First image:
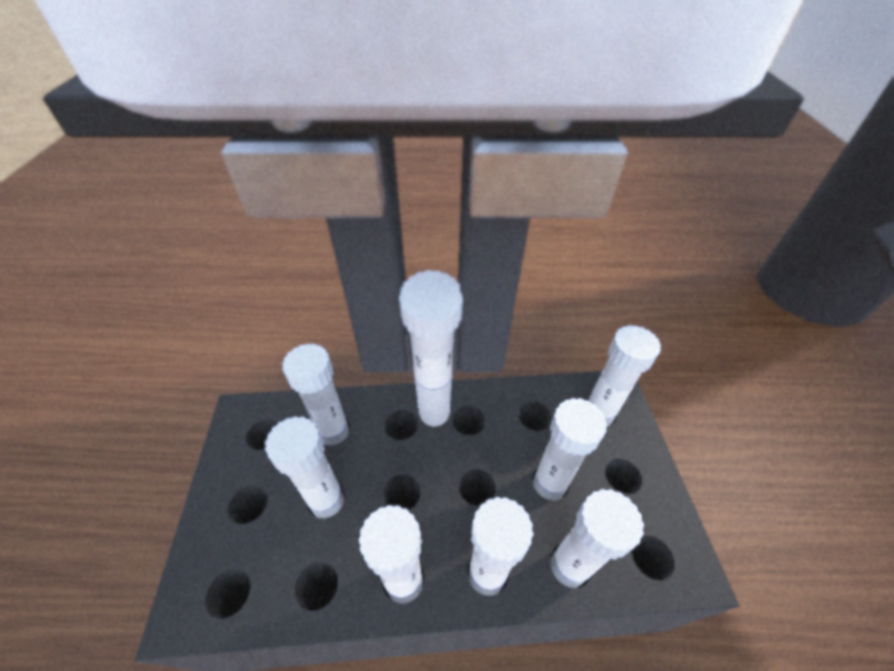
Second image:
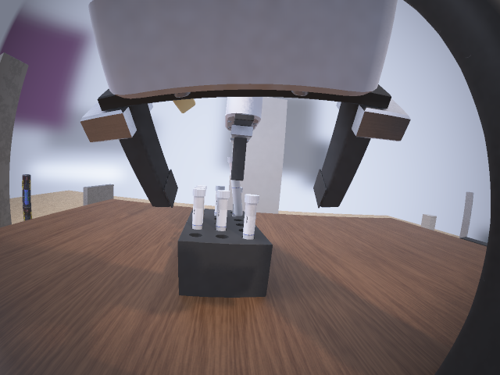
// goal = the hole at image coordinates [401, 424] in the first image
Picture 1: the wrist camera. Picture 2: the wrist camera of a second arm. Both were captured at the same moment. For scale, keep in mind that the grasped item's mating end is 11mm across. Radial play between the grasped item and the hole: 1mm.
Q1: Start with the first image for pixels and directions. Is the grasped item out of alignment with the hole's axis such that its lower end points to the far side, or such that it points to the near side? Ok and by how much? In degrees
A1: far side, 11 degrees
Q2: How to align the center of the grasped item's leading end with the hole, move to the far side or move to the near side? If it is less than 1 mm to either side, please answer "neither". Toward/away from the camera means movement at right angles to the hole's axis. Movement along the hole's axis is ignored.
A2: far side
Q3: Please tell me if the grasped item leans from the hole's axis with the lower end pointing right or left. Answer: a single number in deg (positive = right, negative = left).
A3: 1
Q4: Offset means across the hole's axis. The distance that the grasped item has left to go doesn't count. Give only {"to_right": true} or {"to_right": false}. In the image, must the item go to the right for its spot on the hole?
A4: {"to_right": false}
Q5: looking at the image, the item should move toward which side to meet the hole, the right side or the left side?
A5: the left side
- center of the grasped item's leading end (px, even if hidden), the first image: [434, 415]
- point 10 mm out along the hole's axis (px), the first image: [399, 411]
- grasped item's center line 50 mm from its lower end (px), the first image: [432, 352]
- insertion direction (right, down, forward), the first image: [0.00, 0.66, 0.75]
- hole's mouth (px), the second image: [238, 220]
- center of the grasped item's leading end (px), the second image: [239, 217]
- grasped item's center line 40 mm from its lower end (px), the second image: [235, 186]
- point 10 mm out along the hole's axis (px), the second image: [238, 212]
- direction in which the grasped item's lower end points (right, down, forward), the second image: [0.10, 0.99, 0.09]
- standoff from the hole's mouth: 7.0 mm
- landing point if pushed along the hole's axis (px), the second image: [238, 222]
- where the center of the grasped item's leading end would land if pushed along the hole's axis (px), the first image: [434, 424]
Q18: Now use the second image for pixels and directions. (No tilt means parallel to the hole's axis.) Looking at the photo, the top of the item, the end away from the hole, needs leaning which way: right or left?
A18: right
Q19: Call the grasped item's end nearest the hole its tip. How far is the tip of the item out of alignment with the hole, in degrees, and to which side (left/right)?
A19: 11 degrees, right
